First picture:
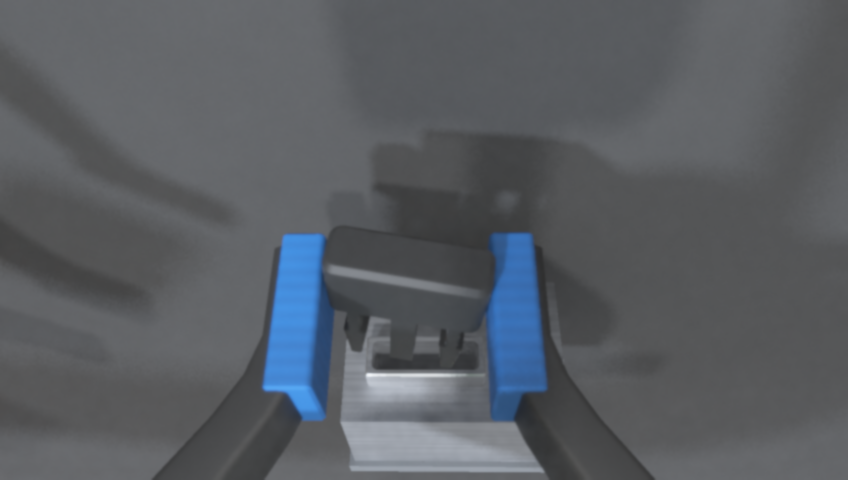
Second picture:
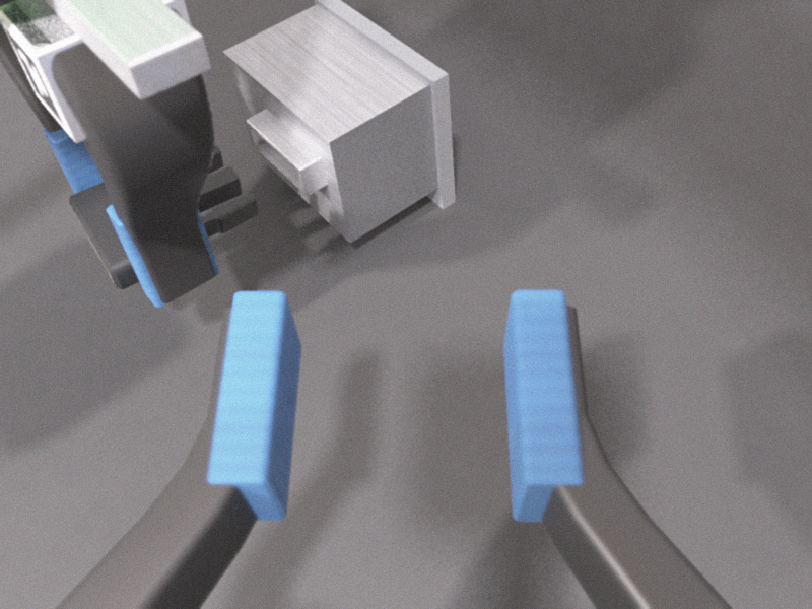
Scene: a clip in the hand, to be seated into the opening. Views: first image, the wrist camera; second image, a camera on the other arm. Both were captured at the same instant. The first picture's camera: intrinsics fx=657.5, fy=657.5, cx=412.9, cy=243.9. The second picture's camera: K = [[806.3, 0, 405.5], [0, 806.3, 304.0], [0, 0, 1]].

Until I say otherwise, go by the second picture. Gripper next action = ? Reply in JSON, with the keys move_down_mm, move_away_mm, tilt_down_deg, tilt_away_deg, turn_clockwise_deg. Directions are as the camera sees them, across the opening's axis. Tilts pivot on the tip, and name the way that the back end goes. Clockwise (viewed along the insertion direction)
{"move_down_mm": -0.1, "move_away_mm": 5.9, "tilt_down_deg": 5, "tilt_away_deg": -1, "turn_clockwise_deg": -9}
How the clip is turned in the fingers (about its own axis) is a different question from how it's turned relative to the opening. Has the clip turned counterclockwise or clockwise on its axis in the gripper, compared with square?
clockwise
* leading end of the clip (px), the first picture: (403, 346)
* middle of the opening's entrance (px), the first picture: (425, 355)
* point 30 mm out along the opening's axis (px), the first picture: (422, 291)
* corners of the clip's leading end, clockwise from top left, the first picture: (356, 324), (455, 341), (451, 368), (350, 351)
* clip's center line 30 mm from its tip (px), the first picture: (407, 282)
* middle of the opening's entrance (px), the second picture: (275, 157)
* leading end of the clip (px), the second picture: (237, 179)
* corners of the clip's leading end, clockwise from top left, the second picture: (216, 145), (256, 199), (258, 215), (220, 161)
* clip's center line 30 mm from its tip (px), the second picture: (126, 228)
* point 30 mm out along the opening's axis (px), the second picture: (177, 213)
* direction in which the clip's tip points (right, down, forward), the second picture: [0.83, -0.45, 0.34]
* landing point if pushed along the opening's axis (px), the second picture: (281, 154)
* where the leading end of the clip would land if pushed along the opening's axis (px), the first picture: (405, 371)
